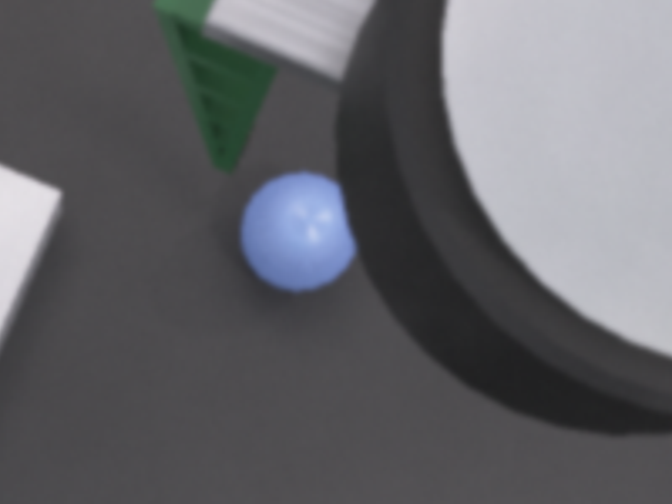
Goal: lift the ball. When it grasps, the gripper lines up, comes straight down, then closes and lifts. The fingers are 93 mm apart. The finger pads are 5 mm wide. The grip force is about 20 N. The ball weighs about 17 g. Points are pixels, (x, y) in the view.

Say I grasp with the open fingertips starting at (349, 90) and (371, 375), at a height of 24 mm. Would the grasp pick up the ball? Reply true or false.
false
